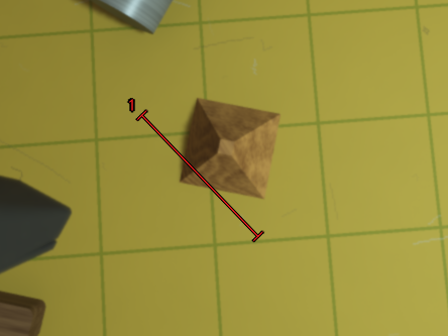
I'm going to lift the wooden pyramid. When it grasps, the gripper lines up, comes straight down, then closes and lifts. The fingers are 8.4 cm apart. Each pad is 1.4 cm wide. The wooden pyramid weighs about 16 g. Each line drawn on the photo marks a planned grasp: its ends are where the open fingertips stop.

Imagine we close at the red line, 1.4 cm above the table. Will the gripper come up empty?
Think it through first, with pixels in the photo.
Open fingertips: (141, 115) and (257, 236)
Way in: clear.
The fingers overlap it by 0.9 cm from their tips.
They meet a corner or a slope.
That's too steep for friction to hold.
Answer: Yes
